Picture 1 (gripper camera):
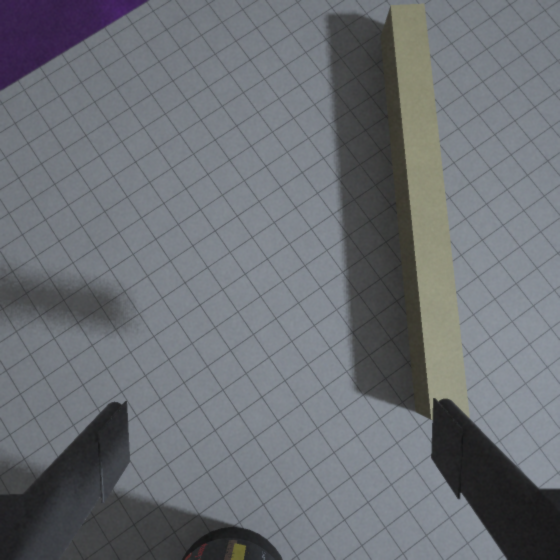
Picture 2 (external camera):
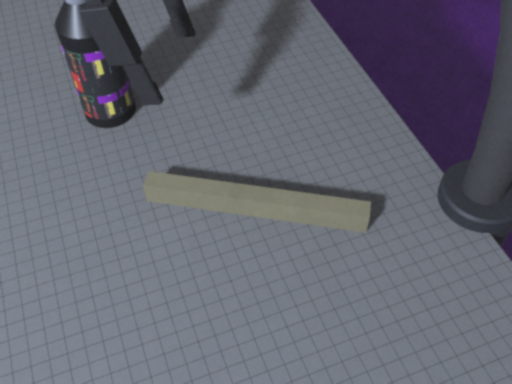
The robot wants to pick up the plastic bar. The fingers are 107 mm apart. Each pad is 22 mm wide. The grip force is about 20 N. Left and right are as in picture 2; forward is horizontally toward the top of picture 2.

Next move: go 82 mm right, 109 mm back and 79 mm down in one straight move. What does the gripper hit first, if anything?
Nothing
